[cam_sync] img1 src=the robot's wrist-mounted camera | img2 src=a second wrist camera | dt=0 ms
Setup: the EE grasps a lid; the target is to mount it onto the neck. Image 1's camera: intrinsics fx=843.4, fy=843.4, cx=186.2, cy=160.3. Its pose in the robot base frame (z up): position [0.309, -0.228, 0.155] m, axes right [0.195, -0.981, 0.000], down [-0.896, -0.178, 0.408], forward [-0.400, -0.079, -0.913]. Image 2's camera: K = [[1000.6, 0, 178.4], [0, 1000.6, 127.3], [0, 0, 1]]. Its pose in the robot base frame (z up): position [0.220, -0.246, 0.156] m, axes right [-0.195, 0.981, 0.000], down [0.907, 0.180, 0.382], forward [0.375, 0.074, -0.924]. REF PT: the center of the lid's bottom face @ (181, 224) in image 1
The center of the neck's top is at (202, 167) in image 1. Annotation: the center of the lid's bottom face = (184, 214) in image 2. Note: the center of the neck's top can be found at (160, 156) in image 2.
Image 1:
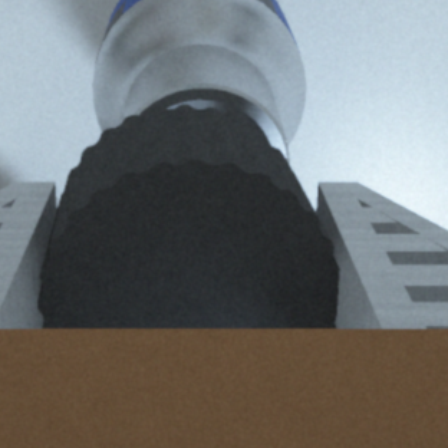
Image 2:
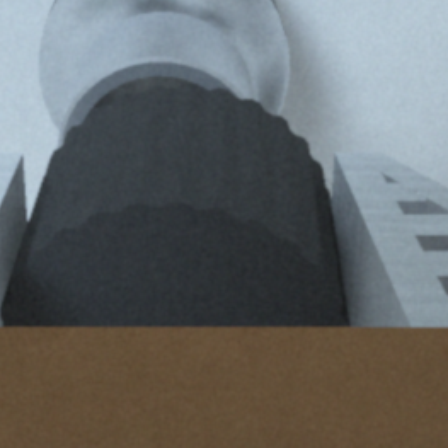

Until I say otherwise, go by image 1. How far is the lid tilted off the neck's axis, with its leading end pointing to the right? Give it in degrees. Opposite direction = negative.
-3
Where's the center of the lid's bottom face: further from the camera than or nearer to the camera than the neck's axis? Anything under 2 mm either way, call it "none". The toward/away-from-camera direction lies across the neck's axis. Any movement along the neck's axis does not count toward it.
none
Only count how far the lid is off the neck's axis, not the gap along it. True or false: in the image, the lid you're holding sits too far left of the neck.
True
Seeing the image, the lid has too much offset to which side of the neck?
The left
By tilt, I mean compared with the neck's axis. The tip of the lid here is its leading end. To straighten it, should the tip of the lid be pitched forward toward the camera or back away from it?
The tip should be pitched forward toward the camera.
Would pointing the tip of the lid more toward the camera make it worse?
No
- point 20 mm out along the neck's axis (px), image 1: (205, 244)
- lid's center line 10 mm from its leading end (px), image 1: (186, 260)
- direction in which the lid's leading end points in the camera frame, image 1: [-0.05, -0.31, 0.95]
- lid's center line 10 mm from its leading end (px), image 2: (179, 277)
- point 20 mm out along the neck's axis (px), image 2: (156, 244)
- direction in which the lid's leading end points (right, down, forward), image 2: [0.05, -0.48, 0.88]
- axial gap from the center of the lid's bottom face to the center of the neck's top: 14.7 mm
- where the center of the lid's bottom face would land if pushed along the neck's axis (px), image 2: (184, 153)
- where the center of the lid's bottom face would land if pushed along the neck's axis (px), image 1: (182, 170)
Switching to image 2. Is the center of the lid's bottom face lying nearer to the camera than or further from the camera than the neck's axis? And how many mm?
nearer, 0.4 mm
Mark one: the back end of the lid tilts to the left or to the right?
left
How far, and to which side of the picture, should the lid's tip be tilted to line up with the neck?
3° to the left
